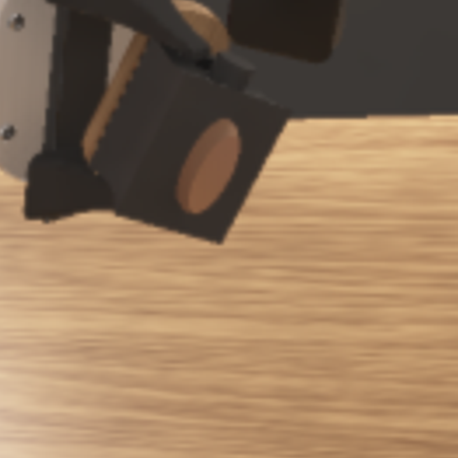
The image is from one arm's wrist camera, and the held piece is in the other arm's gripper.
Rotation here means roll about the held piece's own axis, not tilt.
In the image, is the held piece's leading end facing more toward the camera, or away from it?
toward

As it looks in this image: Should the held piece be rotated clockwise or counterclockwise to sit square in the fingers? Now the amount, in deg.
counterclockwise, 20°
